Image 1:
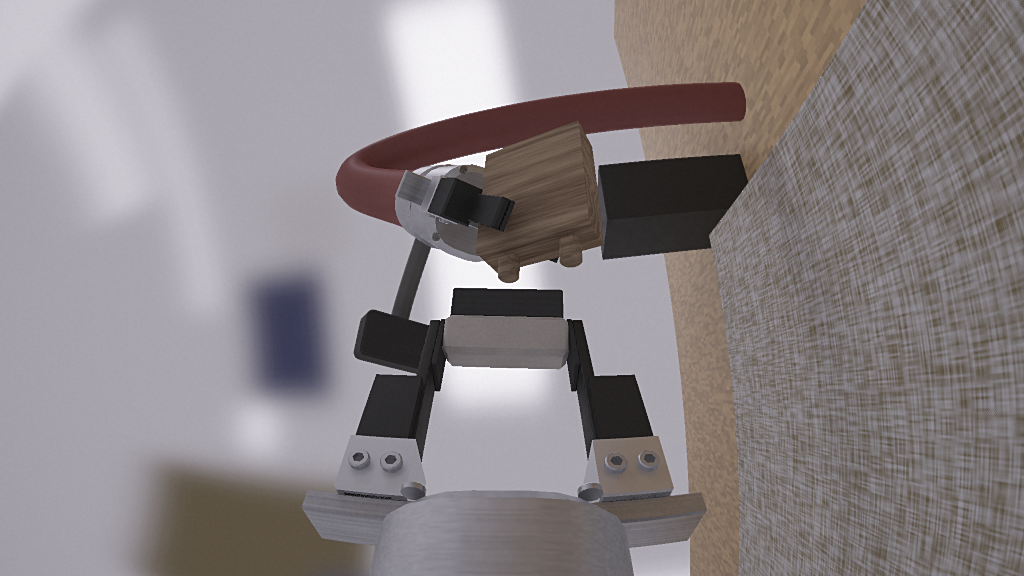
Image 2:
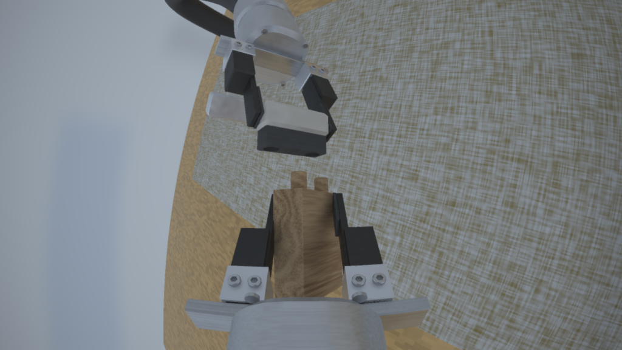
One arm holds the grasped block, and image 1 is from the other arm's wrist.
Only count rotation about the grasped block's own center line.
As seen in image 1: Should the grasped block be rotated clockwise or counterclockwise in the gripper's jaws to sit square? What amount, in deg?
Counterclockwise, 29°
